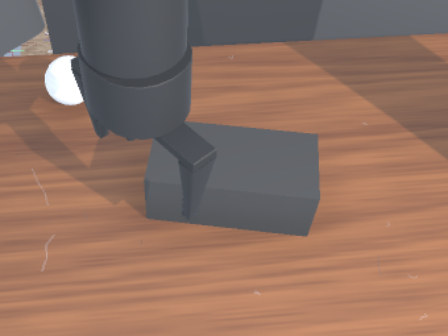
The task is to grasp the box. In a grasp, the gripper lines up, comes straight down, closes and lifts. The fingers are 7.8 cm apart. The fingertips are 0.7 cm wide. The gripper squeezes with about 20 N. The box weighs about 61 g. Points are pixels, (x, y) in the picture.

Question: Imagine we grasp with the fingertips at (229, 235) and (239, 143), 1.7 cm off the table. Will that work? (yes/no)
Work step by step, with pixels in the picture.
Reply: Way in: clear.
The fingers overlap it by 2.4 cm from their tips.
Width at the pads: 5.4 cm
Once gripped, the pads press on it head-on.
Weight: about 61 g
Center of mass: (231, 176), 0.3 cm horizontally from the middle of where it's gripped
The pads can hold that.
Answer: yes
